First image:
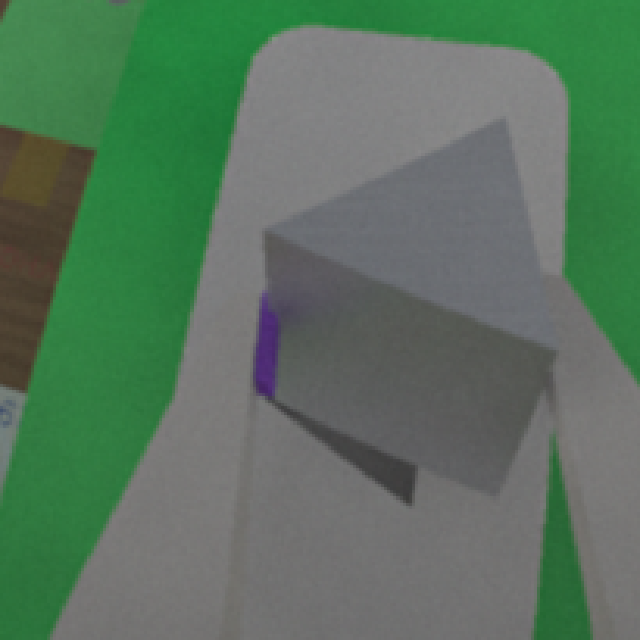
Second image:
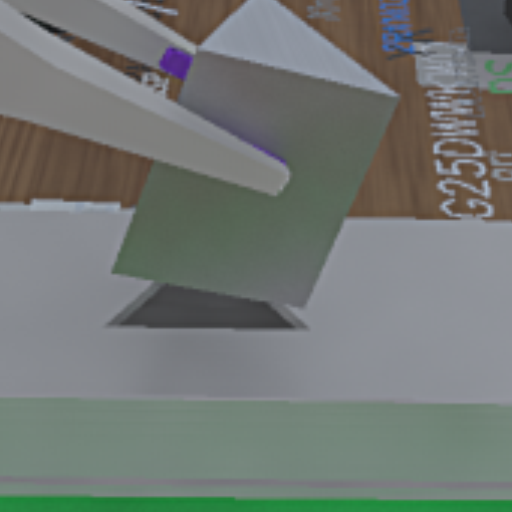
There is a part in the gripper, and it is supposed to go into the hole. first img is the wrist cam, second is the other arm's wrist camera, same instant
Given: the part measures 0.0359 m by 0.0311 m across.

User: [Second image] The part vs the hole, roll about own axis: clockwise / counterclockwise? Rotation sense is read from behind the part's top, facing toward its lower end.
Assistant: counterclockwise
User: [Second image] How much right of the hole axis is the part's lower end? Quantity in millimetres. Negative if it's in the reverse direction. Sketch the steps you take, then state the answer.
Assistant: Lower end at (198, 257), hole at (207, 296)
Gap along the axis ≈ 13.2 mm
Pushed straight in, it lands at (196, 320)
Its miss has a component of 10.2 px left
Scale that way ≈ 5.51 px/mm
Offset = 10.2 / 5.51 = 1.9 mm
Answer: -1.9
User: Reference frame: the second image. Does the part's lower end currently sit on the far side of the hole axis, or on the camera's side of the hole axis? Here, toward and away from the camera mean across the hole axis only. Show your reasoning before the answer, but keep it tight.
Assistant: Lower end at (198, 257), hole at (207, 296)
Gap along the axis ≈ 13.2 mm
Pushed straight in, it lands at (196, 320)
Its miss has a component of 24.6 px towards the camera
Scale that way ≈ 2.99 px/mm
Offset = 24.6 / 2.99 = 8.2 mm
Answer: camera's side
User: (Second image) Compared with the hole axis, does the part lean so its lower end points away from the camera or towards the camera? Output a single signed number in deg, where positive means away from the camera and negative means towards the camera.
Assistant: 0
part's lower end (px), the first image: (413, 397)
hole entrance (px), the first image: (361, 392)
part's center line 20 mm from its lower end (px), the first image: (425, 331)
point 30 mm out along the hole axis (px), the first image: (360, 355)
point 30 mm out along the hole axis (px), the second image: (212, 151)
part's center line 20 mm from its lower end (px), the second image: (237, 162)
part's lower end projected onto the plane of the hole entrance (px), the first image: (409, 410)
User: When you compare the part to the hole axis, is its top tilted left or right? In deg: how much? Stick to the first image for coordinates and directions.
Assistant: 2 degrees right
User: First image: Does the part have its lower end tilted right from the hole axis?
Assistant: no
